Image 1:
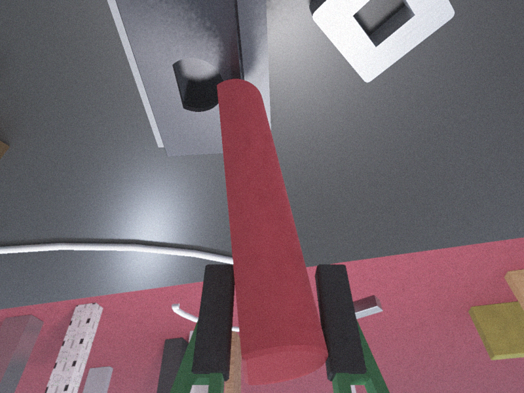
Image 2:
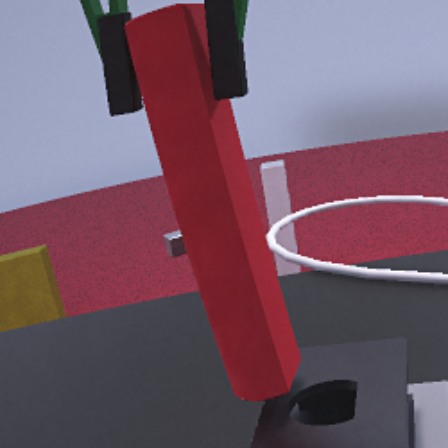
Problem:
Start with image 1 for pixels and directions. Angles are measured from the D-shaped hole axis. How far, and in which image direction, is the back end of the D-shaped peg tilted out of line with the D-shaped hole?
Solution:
6° to the right
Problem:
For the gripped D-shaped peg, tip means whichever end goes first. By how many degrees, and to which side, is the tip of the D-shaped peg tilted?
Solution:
6° to the left
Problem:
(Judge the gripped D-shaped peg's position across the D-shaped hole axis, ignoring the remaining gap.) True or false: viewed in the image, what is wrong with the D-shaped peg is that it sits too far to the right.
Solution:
True
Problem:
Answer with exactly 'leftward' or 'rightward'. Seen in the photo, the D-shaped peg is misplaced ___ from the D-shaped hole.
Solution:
rightward
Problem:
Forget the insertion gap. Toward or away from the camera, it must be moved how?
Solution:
Toward the camera
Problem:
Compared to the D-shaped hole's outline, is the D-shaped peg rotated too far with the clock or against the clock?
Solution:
with
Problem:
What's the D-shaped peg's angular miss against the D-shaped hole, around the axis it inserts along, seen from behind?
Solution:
3 degrees clockwise
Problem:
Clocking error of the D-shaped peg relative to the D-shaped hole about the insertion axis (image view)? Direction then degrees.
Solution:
CW 3 deg
